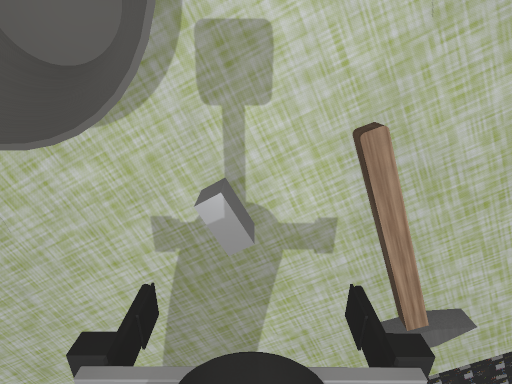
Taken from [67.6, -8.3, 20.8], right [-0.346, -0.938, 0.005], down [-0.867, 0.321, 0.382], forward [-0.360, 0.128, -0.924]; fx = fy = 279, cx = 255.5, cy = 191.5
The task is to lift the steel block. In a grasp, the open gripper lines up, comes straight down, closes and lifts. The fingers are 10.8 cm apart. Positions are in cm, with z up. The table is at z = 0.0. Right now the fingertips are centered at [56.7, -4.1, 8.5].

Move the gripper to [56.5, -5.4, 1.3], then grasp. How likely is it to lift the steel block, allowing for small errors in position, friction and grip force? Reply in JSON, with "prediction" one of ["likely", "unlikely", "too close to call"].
{"prediction": "too close to call"}

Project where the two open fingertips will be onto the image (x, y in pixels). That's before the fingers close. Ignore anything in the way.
[200, 229] and [335, 230]
